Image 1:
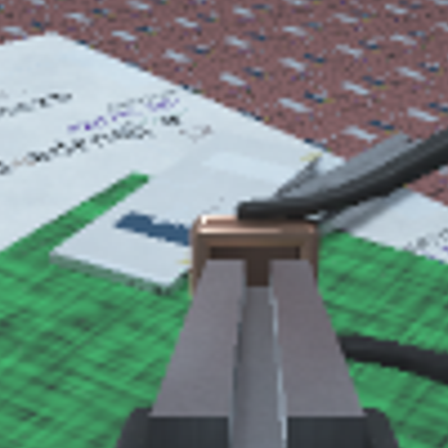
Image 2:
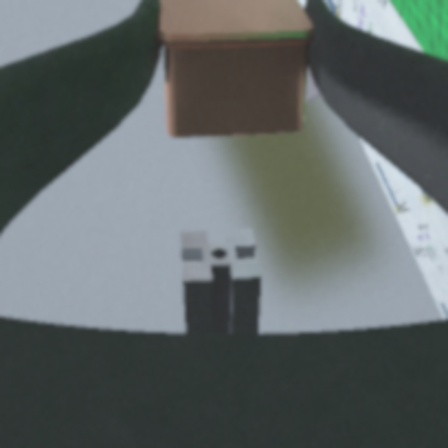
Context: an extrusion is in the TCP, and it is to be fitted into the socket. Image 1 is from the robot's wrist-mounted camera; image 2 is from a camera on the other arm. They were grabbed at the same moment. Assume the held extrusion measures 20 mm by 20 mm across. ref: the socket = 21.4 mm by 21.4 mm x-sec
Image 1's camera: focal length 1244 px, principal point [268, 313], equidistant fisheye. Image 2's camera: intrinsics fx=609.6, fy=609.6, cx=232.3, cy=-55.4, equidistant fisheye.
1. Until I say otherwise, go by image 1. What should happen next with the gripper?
Move the extrusion 0.6 mm to the left and 2.7 mm toward the bottom of the picture. Then guide it straight in.
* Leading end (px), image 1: [257, 309]
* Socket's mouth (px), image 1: [255, 291]
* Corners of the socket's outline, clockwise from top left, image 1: [209, 246], [300, 246], [300, 336], [209, 336]
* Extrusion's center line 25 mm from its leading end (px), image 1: [257, 330]
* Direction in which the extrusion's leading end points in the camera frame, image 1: [-0.01, -0.15, 0.99]
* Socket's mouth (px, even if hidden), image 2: [230, 104]
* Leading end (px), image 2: [219, 253]
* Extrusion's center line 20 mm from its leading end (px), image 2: [219, 302]
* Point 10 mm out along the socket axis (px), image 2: [230, 140]
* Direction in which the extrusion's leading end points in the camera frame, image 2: [0.01, -0.97, -0.23]
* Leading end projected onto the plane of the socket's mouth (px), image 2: [218, 105]
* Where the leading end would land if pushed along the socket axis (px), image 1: [257, 280]

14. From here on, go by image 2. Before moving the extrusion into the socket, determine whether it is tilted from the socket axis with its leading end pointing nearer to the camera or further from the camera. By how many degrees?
0°
